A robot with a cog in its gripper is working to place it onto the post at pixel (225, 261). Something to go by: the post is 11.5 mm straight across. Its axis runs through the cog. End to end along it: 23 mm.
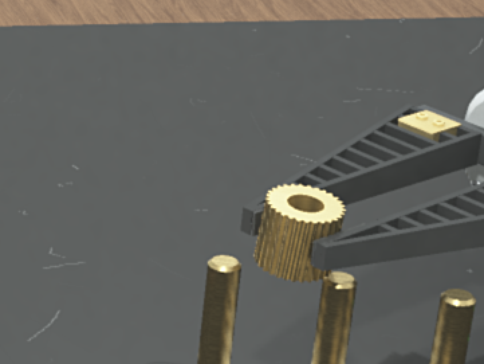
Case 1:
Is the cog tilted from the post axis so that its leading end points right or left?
left
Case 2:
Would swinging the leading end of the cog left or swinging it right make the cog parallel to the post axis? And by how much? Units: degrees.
4° right
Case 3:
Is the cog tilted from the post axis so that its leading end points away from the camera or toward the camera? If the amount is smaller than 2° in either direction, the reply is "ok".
away
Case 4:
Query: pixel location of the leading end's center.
[292, 262]
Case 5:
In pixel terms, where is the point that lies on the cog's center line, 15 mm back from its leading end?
[301, 224]
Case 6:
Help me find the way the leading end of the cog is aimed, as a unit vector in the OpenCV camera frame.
[-0.09, 0.85, 0.52]
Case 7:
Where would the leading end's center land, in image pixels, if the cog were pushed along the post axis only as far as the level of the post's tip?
[292, 266]
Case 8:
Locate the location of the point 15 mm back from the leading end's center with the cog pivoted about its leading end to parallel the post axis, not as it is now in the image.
[297, 222]
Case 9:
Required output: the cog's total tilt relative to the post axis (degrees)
6
